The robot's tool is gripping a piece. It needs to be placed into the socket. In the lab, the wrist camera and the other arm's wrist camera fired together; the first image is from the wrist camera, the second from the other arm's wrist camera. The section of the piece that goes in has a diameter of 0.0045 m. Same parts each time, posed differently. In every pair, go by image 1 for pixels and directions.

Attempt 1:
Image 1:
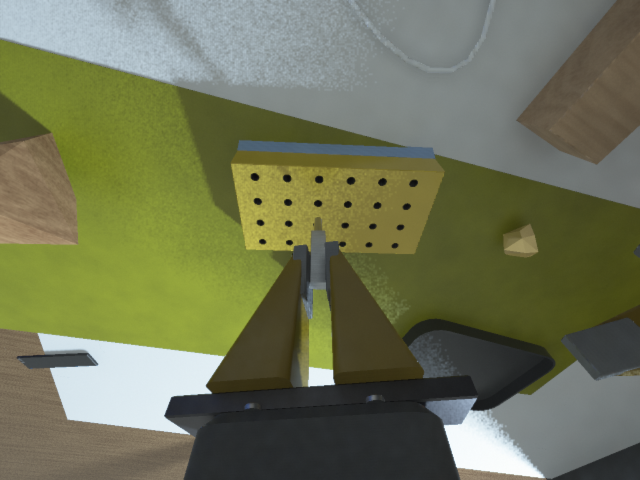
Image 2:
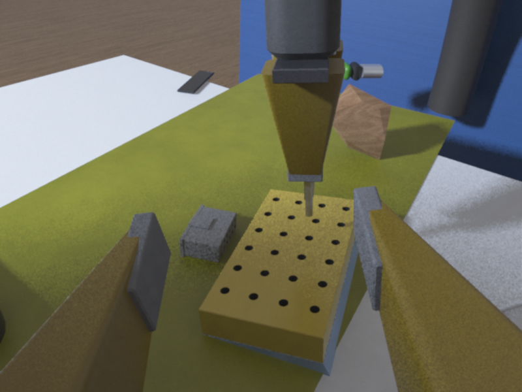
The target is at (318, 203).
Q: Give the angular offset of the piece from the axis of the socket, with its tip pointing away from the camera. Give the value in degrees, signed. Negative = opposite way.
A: 0
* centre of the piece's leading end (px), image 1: (318, 219)

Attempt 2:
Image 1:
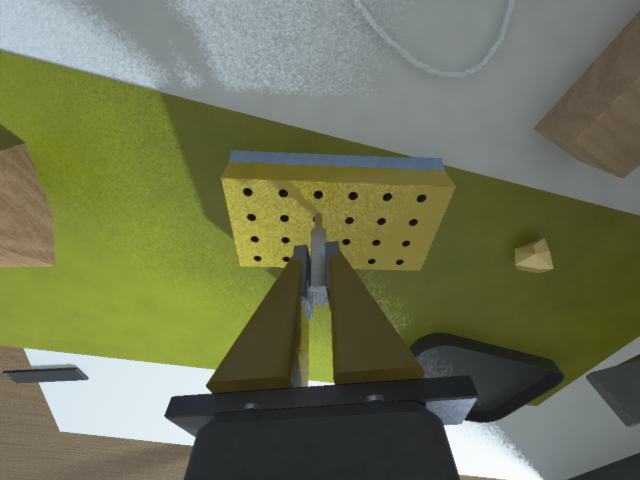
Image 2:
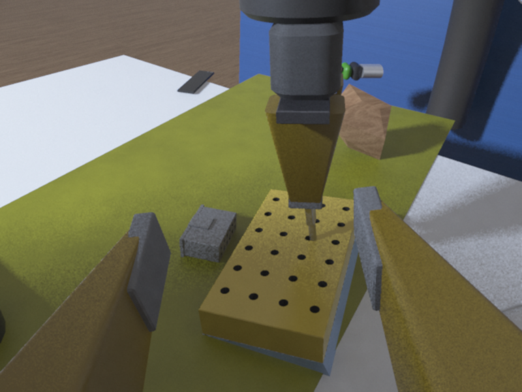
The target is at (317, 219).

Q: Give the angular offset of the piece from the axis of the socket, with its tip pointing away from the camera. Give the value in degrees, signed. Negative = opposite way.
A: -5
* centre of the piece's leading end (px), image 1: (318, 215)

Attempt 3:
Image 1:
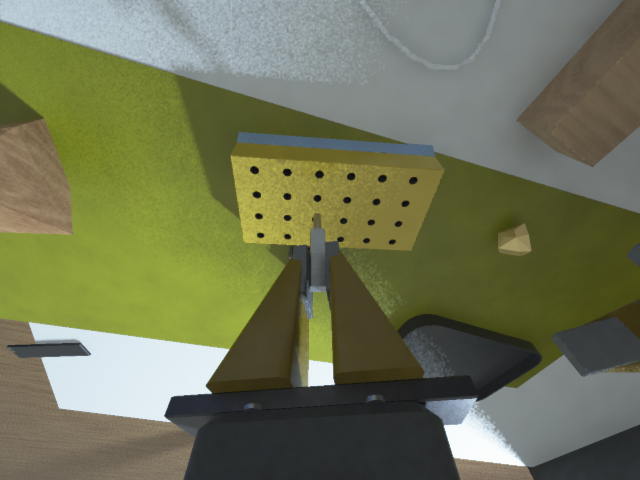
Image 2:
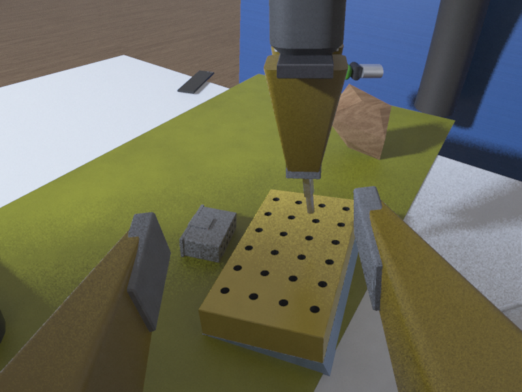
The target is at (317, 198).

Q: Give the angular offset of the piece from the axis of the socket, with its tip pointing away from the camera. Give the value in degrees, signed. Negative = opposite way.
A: -5
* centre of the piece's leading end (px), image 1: (317, 215)

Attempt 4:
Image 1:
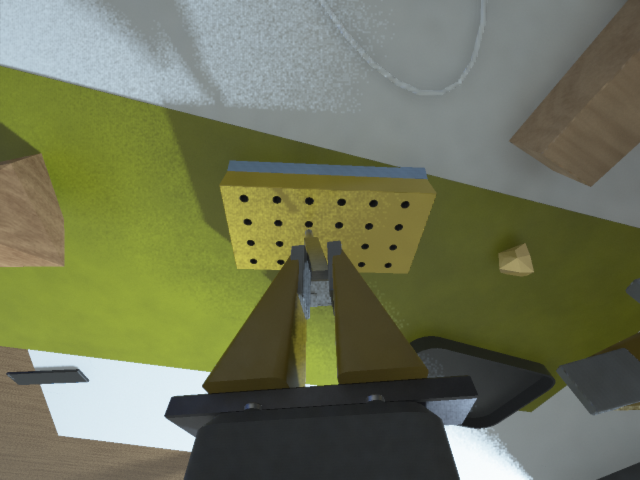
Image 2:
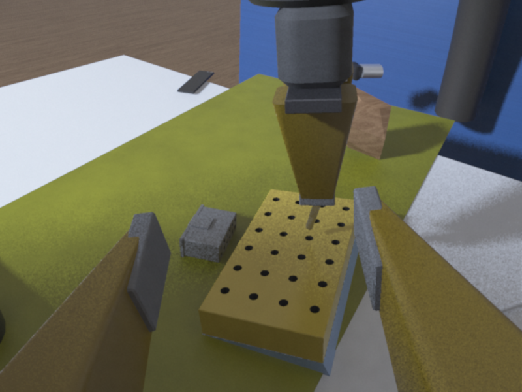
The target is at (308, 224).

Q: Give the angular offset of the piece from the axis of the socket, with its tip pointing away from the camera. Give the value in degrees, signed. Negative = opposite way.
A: 16
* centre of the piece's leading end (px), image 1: (308, 232)

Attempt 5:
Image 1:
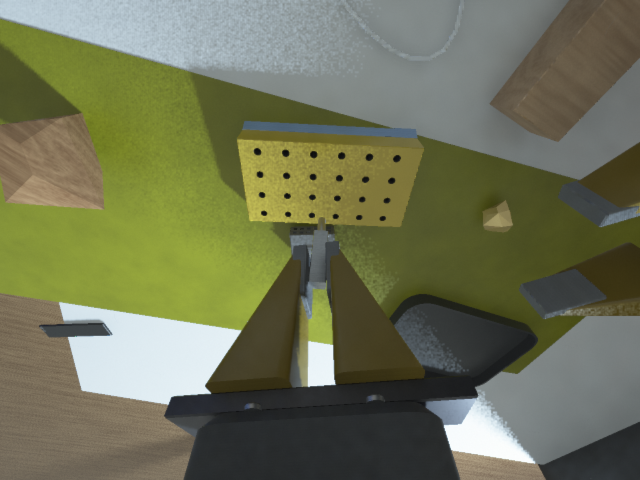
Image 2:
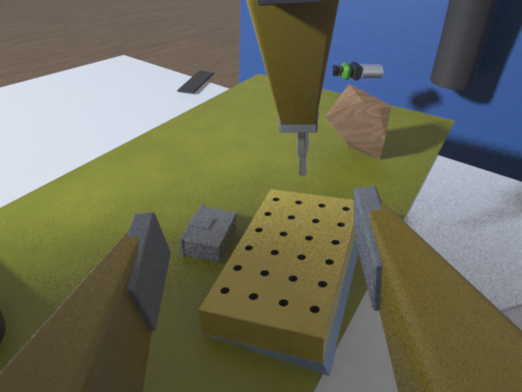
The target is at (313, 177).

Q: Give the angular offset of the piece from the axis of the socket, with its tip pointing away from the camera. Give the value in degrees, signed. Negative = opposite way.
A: 0
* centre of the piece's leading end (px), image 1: (322, 220)

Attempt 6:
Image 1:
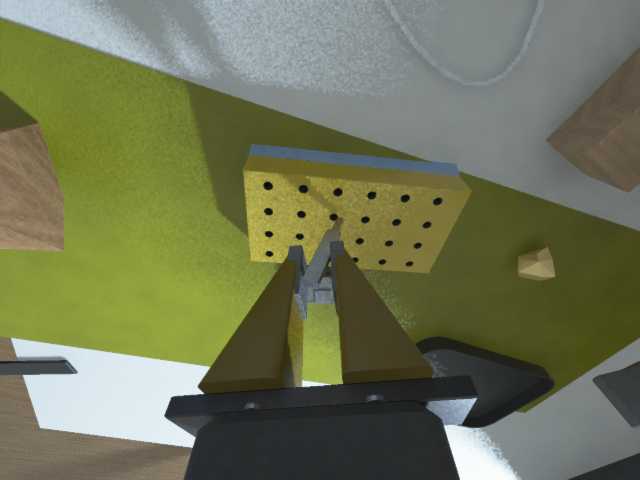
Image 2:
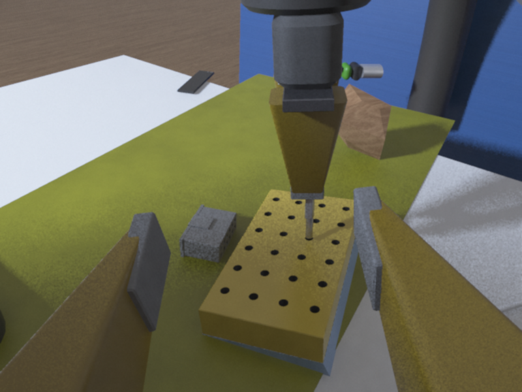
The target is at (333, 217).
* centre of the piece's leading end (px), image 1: (340, 219)
